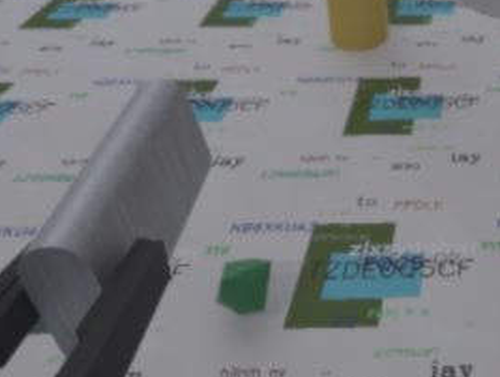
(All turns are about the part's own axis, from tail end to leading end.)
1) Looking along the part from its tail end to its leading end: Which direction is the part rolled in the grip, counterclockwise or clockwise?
Counterclockwise
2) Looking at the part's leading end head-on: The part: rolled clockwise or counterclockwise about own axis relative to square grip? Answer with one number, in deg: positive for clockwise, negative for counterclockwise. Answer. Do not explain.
8
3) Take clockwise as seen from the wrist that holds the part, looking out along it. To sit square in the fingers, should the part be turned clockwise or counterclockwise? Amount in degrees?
8 degrees clockwise
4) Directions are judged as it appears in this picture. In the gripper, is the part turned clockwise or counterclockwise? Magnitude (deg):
8 degrees counterclockwise
